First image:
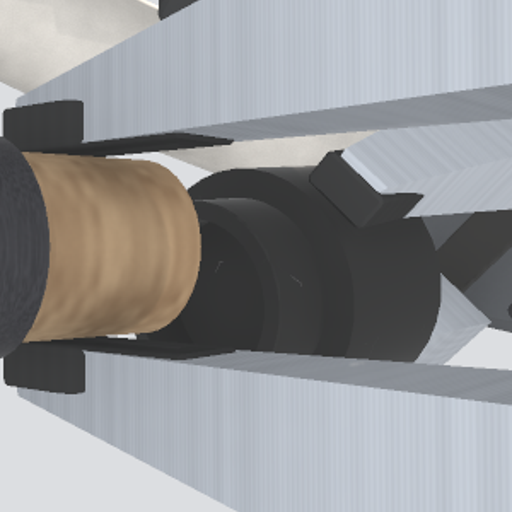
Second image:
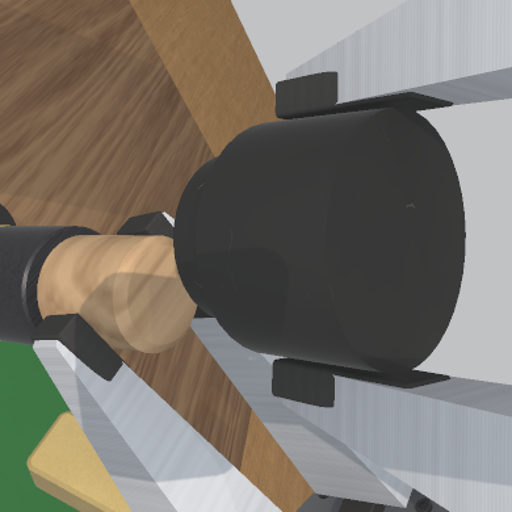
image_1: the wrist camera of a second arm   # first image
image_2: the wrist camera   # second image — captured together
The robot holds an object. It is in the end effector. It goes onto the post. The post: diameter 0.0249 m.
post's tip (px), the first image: (148, 246)
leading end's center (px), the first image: (196, 300)
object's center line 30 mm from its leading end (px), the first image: (305, 282)
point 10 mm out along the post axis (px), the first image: (197, 246)
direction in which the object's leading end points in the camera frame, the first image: [-0.78, 0.07, -0.62]
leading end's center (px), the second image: (236, 237)
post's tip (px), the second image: (165, 294)
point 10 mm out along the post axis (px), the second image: (200, 297)
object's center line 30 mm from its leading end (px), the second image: (363, 239)
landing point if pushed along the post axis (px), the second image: (168, 236)
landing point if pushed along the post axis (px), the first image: (111, 305)
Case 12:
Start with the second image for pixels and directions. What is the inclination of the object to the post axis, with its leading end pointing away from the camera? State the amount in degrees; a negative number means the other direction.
+5
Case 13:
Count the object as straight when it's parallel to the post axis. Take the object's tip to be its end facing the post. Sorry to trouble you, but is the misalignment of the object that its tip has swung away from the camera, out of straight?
Yes
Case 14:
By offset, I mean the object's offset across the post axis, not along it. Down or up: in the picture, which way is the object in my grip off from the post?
up
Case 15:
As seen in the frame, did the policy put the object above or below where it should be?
Above
